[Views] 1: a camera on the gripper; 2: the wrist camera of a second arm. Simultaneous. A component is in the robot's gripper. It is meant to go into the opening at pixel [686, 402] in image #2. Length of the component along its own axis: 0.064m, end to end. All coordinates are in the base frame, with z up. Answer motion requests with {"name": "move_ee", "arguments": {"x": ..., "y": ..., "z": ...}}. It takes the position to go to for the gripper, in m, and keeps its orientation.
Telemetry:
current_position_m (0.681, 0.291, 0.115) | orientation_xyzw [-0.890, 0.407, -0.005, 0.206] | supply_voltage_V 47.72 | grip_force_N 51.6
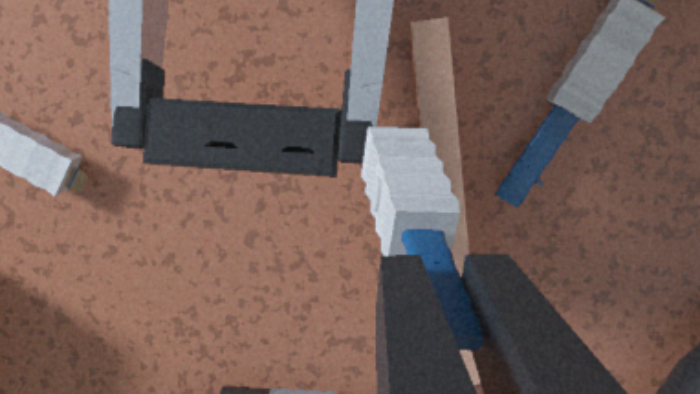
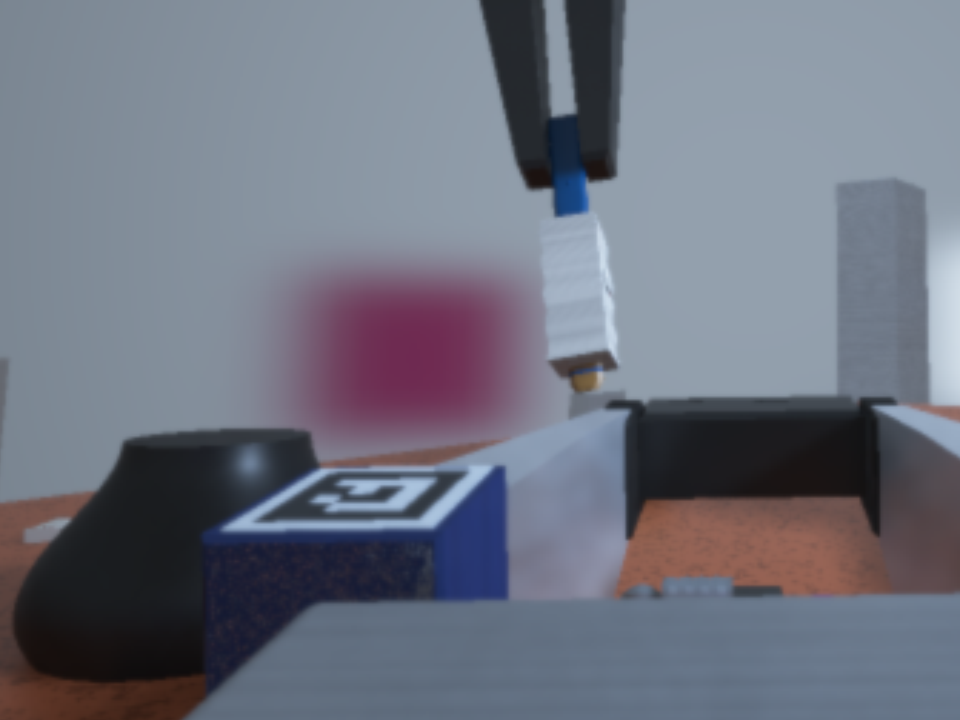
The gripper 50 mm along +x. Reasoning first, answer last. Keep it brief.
Now at (0.681, 0.291, 0.115)
Move by (0.050, 0.000, 0.000)
x: 0.681 + 0.050 = 0.731
y: 0.291 + 0.000 = 0.291
z: 0.115 + 0.000 = 0.115
Answer: {"name": "move_ee", "arguments": {"x": 0.731, "y": 0.291, "z": 0.115}}

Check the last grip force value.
51.6 N
